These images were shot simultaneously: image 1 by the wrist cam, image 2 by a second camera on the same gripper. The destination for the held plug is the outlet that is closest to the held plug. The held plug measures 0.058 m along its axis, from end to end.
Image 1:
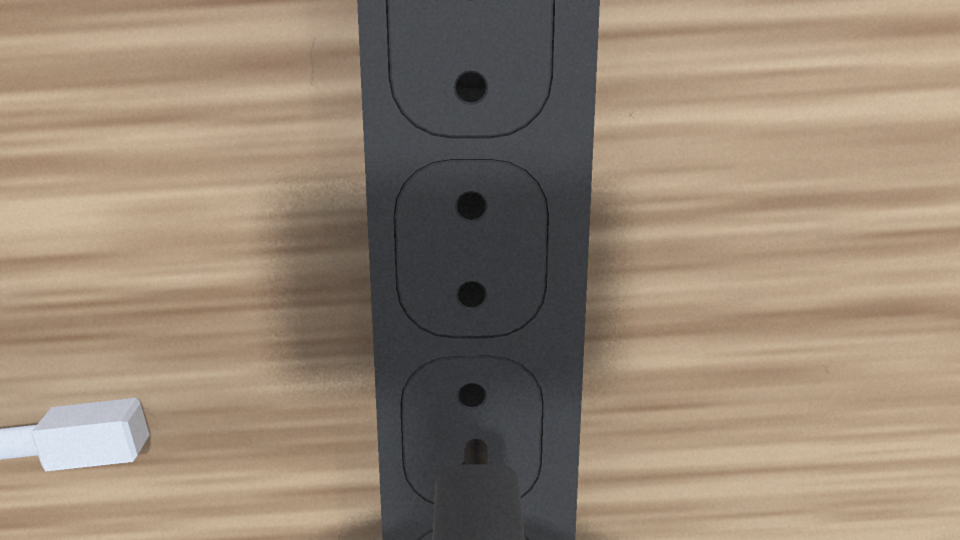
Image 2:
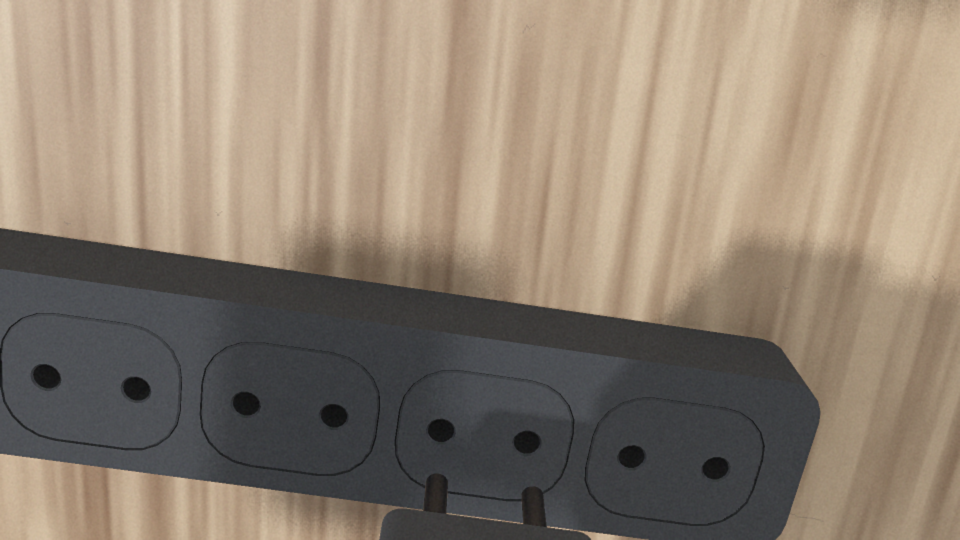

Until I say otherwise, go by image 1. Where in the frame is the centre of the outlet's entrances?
[472, 434]
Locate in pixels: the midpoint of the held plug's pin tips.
[476, 488]
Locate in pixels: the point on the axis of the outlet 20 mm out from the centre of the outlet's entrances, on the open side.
[472, 488]
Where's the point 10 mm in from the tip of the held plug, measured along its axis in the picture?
[476, 519]
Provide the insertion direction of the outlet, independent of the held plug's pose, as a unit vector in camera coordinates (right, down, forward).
[-0.02, -0.36, 0.93]
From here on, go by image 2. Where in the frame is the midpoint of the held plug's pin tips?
[484, 487]
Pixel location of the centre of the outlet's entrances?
[484, 437]
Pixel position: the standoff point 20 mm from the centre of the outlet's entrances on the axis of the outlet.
[484, 490]
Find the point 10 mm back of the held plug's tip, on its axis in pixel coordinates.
[484, 518]
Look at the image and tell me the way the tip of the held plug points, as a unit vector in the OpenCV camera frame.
[0.00, -0.35, 0.94]
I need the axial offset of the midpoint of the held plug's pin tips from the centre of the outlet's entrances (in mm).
20
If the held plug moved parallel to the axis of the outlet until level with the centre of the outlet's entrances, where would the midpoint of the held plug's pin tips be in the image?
[484, 435]
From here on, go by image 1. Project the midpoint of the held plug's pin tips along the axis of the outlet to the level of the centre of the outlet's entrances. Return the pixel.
[475, 434]
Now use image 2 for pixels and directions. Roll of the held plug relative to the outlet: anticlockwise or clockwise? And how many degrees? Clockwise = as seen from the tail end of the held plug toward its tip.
0°
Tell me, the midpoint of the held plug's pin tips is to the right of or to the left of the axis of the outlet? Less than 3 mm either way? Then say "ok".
ok
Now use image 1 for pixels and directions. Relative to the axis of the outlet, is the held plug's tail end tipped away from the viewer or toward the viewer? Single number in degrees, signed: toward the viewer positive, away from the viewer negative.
0
